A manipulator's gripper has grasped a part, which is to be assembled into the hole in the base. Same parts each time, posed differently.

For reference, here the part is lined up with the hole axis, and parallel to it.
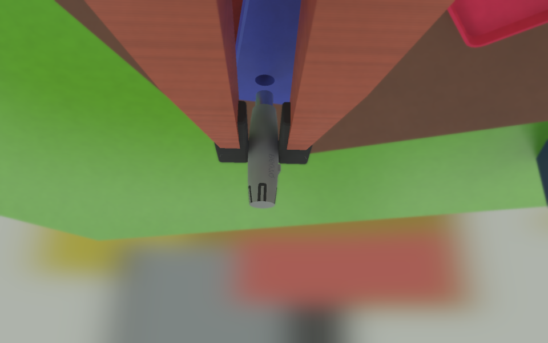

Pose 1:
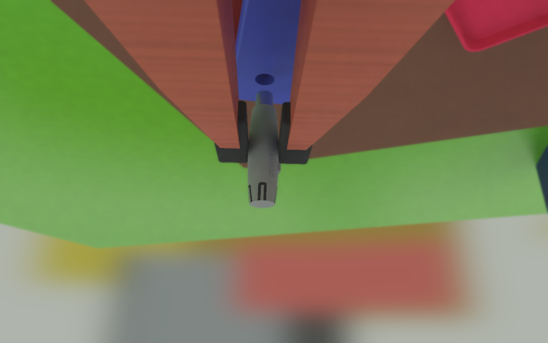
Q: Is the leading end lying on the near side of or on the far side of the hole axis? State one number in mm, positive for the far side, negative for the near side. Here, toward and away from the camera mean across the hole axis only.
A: 0.0
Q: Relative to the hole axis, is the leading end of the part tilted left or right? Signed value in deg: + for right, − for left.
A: 0
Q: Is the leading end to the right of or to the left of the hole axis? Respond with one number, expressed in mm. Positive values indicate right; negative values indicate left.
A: 0.1
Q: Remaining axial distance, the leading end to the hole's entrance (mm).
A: 6.4 mm

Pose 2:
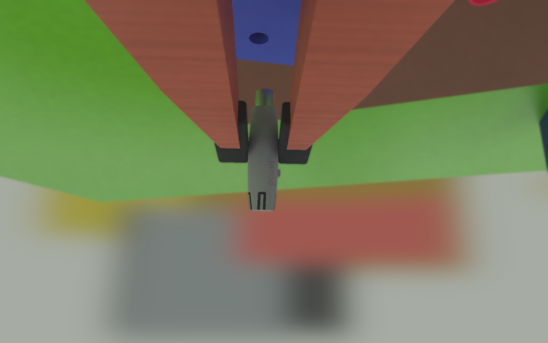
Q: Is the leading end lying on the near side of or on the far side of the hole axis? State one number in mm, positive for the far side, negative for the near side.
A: -0.6
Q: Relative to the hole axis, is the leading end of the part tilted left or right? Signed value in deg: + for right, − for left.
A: 0
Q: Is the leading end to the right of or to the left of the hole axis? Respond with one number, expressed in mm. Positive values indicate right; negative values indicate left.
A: 2.6
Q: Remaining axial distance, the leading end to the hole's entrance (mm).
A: 20.5 mm

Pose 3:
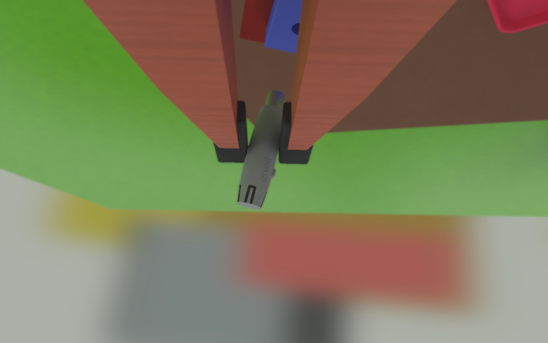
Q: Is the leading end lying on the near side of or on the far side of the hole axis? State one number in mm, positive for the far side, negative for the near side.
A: -1.6
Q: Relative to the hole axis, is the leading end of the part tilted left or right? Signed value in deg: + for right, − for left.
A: 7
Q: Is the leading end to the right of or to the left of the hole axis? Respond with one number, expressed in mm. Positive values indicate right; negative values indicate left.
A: -5.8
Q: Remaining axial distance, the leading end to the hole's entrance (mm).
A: 28.9 mm

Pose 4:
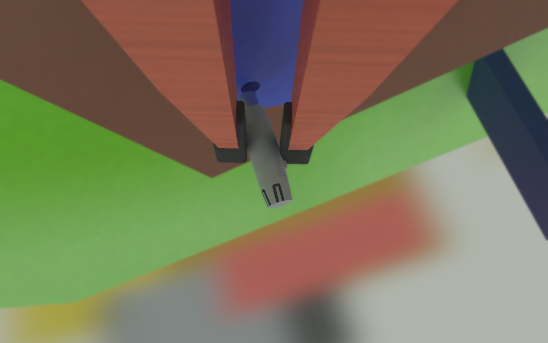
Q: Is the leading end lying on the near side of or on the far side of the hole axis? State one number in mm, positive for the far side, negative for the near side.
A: 0.0
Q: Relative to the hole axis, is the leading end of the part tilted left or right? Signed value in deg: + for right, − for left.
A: 1
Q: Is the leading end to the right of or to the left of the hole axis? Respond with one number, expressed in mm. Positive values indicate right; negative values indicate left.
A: -1.8
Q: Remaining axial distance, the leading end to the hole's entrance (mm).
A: 2.5 mm

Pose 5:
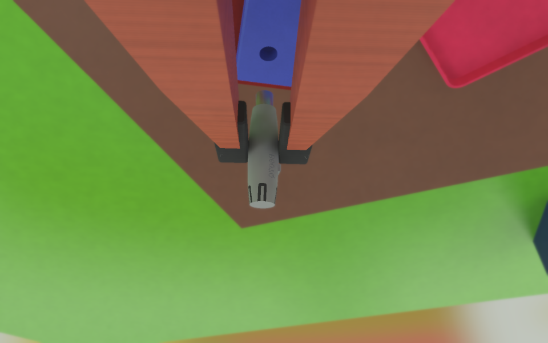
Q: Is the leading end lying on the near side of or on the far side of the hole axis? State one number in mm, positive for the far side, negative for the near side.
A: -0.9
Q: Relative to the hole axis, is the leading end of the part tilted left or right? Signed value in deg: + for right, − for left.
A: 2
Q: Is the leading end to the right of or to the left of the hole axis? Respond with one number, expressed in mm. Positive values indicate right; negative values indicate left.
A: -1.8
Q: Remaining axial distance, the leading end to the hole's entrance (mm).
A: 22.6 mm

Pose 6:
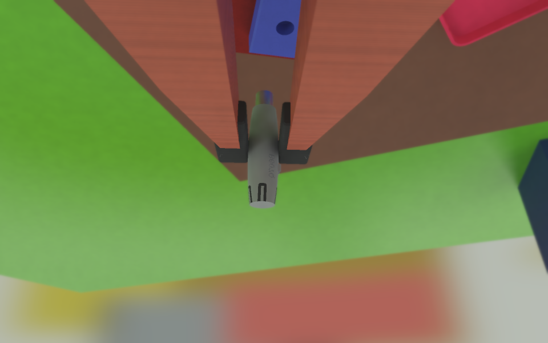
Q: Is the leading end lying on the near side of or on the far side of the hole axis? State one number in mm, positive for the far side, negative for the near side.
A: 1.3
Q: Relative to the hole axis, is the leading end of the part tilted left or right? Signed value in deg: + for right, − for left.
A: 3
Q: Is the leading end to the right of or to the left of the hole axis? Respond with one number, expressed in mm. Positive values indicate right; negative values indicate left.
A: -8.7
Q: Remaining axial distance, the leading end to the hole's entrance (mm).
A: 29.4 mm

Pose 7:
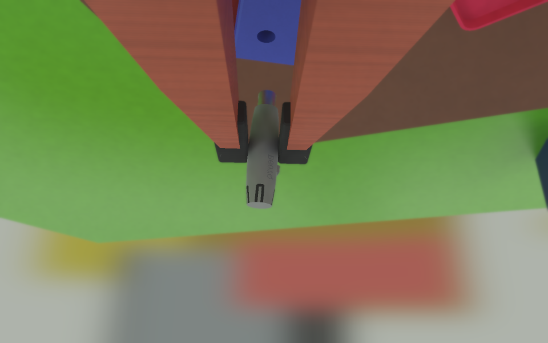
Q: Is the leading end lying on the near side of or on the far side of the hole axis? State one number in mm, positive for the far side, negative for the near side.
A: -1.6
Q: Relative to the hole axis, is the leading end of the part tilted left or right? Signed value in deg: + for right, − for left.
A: 3
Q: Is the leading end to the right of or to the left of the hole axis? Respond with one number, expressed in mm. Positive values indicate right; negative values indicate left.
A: 0.8
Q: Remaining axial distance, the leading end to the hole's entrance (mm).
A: 25.9 mm
